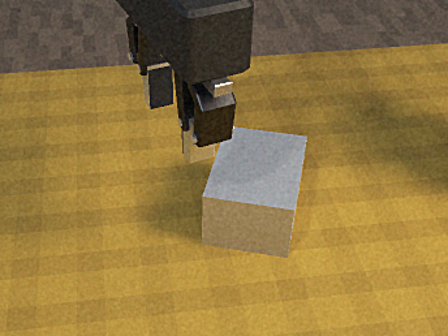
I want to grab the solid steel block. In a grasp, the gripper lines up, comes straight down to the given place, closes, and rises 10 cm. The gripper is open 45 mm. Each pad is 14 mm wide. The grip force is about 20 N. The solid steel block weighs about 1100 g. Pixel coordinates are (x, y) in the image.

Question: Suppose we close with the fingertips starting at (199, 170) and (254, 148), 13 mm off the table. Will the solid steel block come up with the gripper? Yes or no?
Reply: No
